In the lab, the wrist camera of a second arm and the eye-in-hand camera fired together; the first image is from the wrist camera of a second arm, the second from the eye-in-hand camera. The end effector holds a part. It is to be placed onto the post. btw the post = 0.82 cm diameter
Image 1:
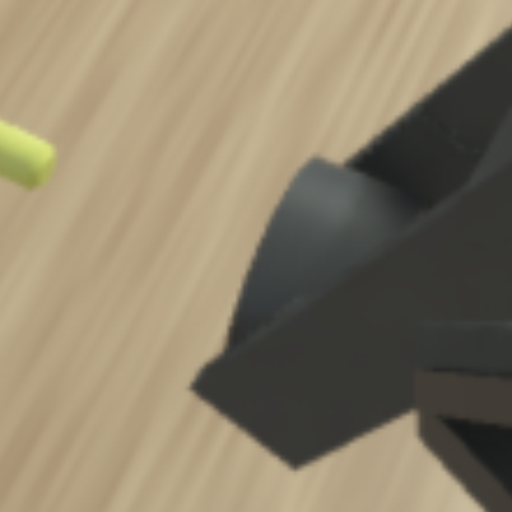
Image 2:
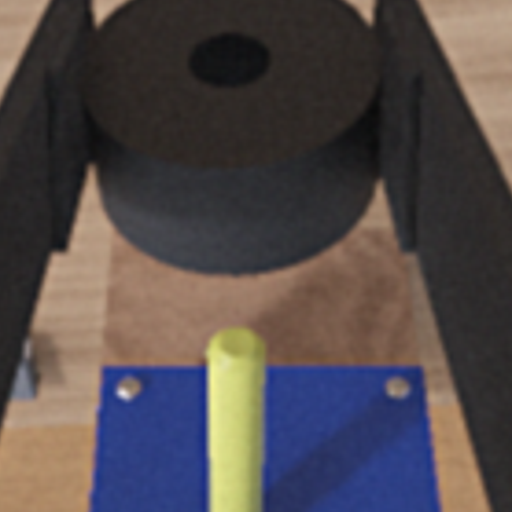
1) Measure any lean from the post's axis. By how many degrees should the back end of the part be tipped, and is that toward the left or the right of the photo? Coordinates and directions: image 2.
3°, toward the right.
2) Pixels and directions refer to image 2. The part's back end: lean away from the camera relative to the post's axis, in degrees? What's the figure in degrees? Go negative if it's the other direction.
0
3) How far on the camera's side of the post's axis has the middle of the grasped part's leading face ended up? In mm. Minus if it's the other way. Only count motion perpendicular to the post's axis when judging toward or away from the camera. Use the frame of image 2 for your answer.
+3
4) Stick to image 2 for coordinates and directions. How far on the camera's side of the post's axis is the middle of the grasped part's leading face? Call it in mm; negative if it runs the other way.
+3
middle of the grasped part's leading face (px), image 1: (271, 263)
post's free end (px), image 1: (47, 171)
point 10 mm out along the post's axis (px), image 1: (101, 196)
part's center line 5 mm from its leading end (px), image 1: (302, 275)
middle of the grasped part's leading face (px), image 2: (237, 168)
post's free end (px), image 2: (237, 343)
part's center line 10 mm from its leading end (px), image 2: (233, 110)
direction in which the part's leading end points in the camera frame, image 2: [0.05, 0.77, 0.63]
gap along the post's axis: 40 mm
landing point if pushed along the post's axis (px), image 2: (237, 363)
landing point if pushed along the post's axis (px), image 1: (46, 157)
